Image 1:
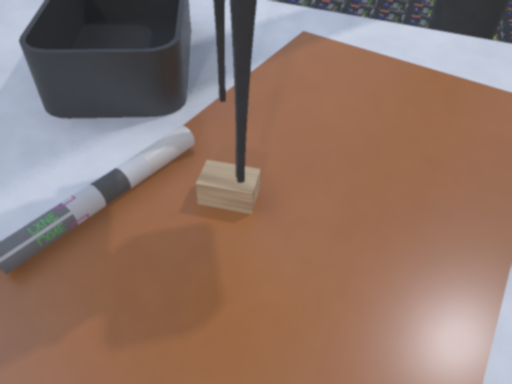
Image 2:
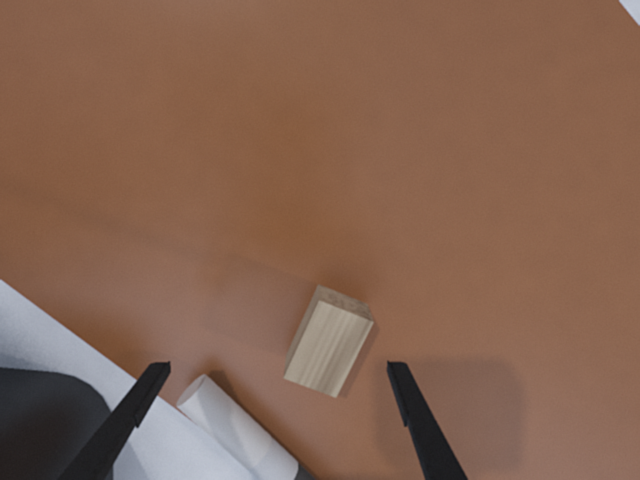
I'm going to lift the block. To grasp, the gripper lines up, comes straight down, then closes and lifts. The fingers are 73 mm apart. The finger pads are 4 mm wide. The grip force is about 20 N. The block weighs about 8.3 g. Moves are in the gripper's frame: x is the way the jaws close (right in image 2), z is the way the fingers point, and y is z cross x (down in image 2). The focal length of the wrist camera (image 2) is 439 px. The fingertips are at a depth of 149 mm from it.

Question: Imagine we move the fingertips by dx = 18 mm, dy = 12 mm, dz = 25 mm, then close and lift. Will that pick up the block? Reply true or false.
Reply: true

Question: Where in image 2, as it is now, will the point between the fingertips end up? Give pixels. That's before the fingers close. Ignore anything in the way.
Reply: (327, 360)

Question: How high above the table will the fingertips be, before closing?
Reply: 10 mm

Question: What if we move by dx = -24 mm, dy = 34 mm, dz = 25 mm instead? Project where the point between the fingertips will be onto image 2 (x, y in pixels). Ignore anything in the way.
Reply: (225, 409)

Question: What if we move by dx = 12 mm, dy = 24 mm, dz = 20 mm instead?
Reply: (314, 393)
